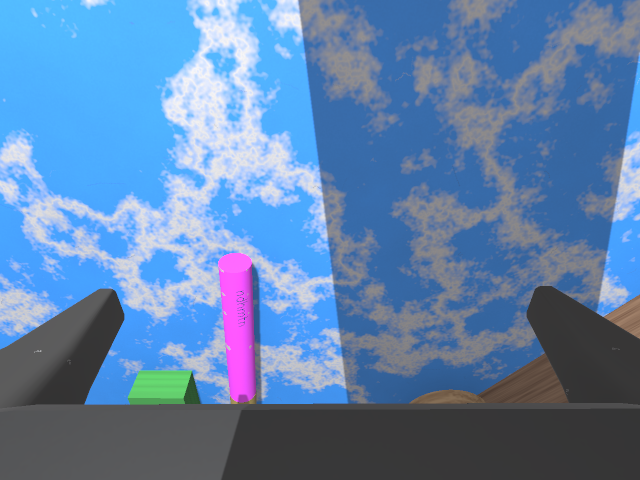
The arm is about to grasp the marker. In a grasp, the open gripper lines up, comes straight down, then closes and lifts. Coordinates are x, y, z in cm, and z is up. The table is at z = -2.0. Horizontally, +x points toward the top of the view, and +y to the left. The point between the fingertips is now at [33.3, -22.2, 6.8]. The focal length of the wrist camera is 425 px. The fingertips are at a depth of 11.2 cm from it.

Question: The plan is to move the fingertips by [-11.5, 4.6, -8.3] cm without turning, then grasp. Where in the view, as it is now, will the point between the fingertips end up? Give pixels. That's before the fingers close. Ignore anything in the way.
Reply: [242, 351]

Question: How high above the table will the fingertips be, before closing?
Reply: 0.6 cm

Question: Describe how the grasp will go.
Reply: It's held firmly, and lifts cleanly.

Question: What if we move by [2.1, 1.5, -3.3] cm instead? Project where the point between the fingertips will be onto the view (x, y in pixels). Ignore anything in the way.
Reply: [274, 175]

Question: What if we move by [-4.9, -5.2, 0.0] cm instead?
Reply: [481, 414]

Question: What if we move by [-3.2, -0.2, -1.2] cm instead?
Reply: [330, 348]

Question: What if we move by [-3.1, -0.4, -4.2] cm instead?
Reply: [334, 287]

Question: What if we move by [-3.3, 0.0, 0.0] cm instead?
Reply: [323, 381]

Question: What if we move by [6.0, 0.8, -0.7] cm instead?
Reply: [285, 51]

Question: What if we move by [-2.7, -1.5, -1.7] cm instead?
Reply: [370, 327]
